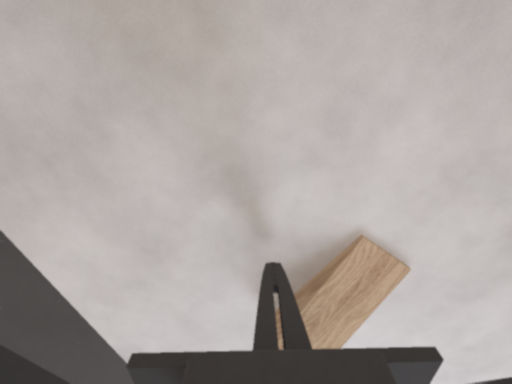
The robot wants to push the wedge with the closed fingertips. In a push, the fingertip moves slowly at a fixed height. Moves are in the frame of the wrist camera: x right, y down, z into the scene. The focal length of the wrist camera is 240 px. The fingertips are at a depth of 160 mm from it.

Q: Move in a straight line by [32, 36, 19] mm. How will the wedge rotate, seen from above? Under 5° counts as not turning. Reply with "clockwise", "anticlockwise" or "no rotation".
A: no rotation

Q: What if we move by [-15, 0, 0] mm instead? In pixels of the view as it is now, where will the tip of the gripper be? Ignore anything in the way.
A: [250, 265]
